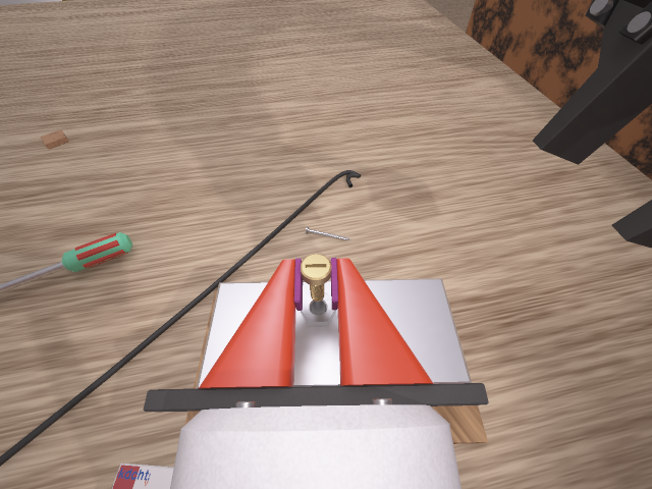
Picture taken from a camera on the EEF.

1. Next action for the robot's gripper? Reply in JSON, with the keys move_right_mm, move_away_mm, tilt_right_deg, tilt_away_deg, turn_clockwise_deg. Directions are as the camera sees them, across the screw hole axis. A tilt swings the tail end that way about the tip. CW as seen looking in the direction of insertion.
{"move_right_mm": 0.0, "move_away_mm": -0.4, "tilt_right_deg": 0, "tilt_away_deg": 0, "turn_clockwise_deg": 0}
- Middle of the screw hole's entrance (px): (318, 306)
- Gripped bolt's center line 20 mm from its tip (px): (316, 270)
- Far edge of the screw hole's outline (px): (317, 299)
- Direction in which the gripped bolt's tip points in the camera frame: [0.01, 0.61, 0.80]
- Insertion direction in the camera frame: [0.01, 0.60, 0.80]
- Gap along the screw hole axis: 9.8 mm
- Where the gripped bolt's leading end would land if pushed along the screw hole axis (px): (318, 305)
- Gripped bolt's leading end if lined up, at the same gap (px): (317, 296)
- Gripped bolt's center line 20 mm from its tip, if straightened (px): (316, 270)
